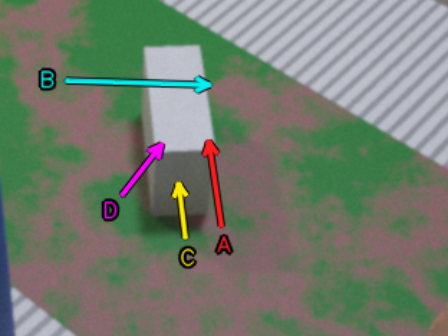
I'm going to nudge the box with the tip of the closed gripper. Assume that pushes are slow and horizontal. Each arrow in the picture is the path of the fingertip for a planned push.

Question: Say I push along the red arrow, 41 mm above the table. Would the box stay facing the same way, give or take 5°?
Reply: No.
